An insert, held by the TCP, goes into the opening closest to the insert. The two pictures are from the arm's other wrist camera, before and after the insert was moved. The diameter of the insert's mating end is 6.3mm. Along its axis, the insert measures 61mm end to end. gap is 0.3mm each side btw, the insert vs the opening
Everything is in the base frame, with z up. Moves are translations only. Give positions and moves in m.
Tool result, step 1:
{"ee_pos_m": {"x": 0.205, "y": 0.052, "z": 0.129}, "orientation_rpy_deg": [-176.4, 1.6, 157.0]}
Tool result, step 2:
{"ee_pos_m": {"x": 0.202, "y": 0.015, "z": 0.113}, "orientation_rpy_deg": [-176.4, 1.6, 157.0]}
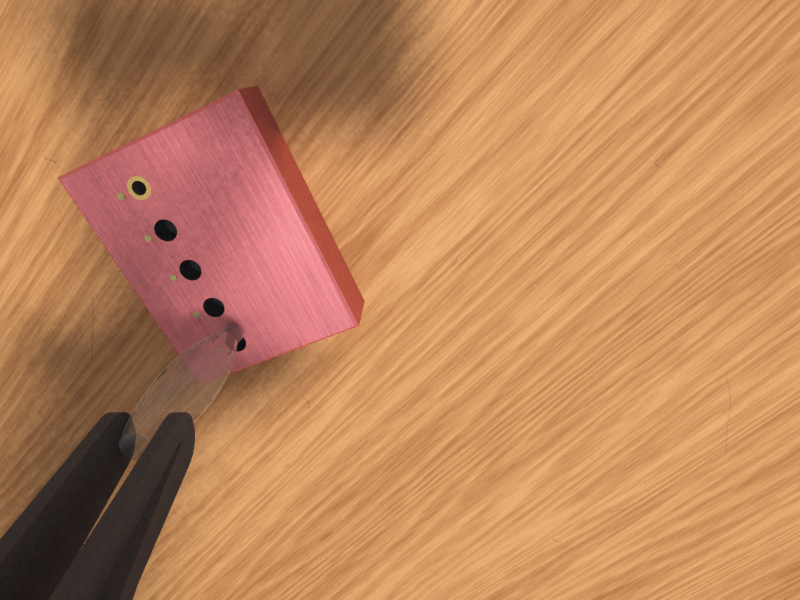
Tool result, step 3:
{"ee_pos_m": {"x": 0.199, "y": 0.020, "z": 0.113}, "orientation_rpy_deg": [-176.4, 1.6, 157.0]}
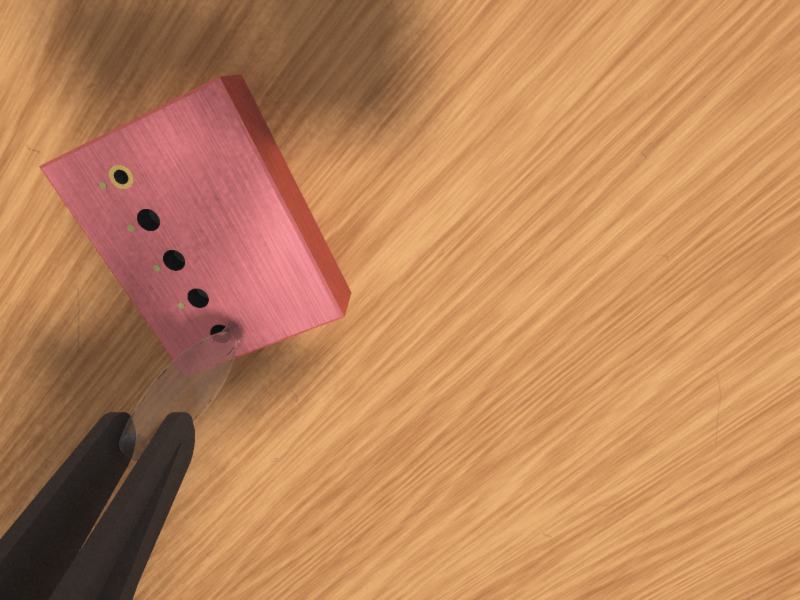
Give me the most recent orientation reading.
[-176.4, 1.6, 157.0]
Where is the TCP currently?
{"x": 0.199, "y": 0.020, "z": 0.113}
